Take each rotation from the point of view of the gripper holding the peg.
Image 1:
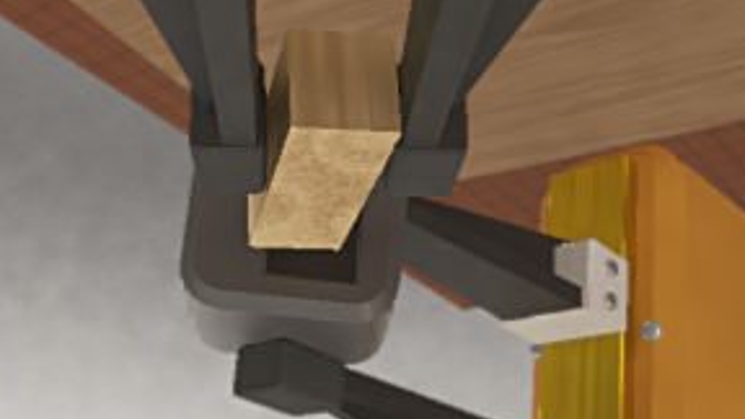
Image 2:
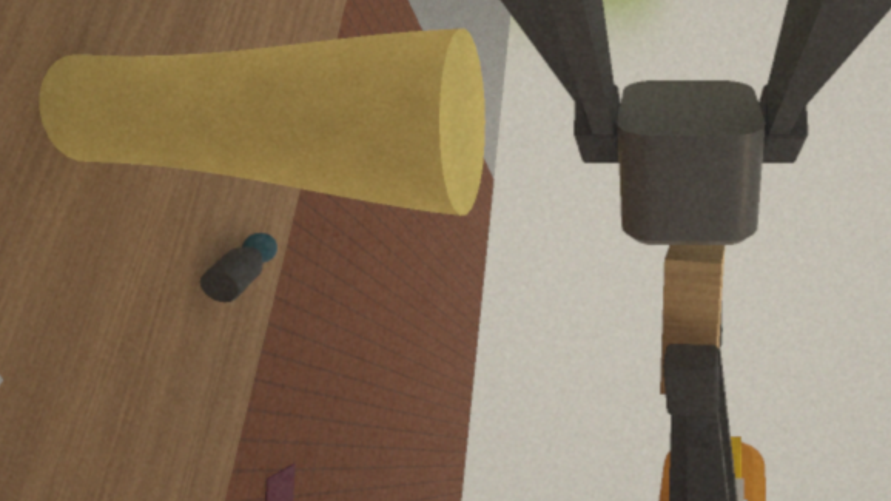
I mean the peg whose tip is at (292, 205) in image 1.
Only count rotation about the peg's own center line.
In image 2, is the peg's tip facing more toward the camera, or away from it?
toward
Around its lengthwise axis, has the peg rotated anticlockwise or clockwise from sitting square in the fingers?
anticlockwise
